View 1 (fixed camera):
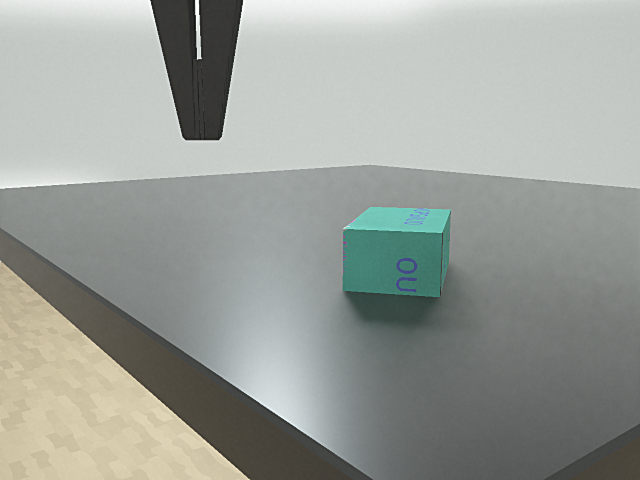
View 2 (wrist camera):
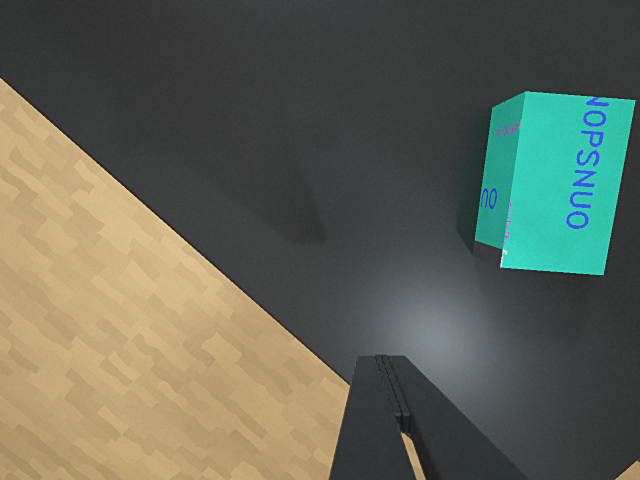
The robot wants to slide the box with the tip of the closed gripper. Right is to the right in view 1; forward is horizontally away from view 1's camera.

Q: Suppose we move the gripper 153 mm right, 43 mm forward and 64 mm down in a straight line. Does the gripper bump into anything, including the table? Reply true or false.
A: true
